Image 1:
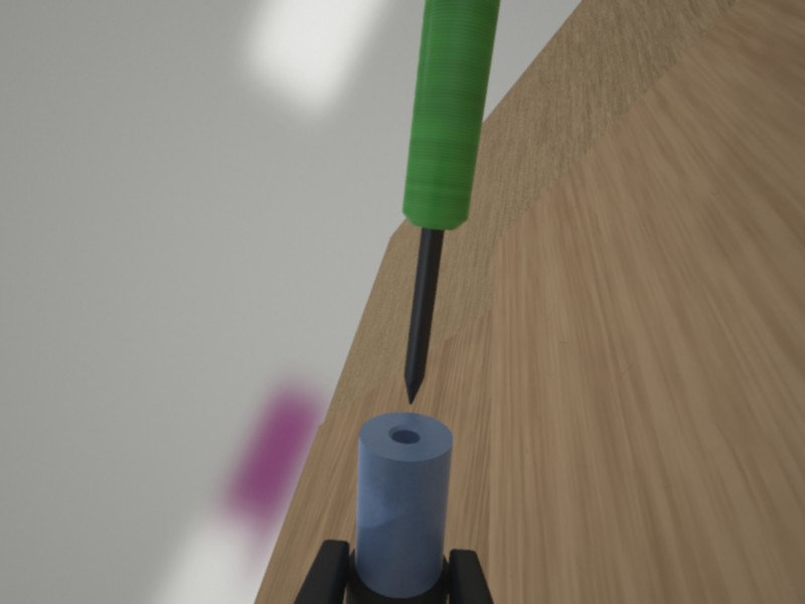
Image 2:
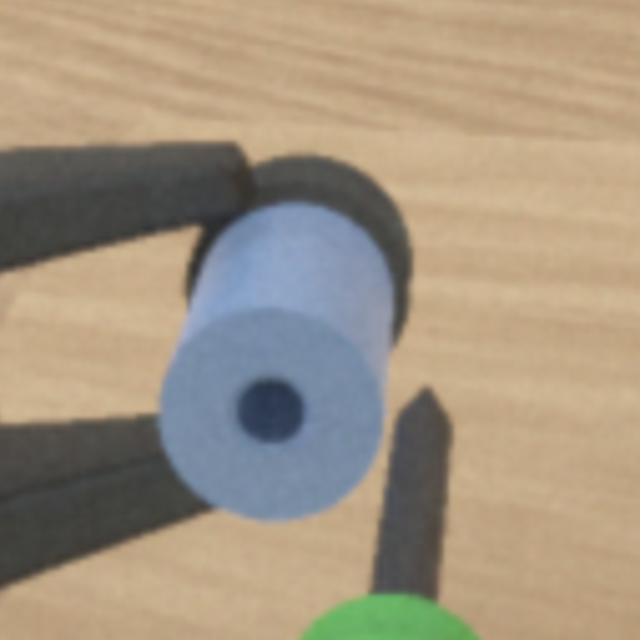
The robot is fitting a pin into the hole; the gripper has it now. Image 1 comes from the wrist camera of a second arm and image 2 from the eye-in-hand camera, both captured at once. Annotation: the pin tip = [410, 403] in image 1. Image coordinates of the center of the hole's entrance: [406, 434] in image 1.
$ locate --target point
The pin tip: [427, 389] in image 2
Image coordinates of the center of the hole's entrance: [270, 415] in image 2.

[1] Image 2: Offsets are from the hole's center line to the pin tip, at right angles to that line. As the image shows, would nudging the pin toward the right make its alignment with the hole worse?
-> Yes
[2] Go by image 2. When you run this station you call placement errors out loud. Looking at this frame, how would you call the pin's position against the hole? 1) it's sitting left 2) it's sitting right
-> 2
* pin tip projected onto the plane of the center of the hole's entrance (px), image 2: [427, 388]
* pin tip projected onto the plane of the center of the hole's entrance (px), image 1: [410, 404]
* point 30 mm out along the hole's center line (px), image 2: [228, 608]
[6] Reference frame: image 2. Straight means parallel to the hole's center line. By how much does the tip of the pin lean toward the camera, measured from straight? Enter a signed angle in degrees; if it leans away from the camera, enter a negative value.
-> 4.4°
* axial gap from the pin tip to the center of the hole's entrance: 0 mm
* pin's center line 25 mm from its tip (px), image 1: [425, 285]
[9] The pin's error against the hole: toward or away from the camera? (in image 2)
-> Toward
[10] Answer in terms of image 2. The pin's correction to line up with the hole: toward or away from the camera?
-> Away
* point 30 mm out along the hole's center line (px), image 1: [416, 266]
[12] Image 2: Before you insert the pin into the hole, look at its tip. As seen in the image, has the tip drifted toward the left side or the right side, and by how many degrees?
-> The right side, 1.8 degrees
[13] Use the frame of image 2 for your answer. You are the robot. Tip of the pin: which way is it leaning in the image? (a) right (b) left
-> a
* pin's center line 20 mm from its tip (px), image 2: [411, 526]
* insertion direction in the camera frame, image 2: [0.07, -0.18, 0.98]
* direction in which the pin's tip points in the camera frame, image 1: [-0.11, 0.96, 0.27]
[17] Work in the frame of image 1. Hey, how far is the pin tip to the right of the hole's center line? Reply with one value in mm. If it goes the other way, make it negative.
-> 1
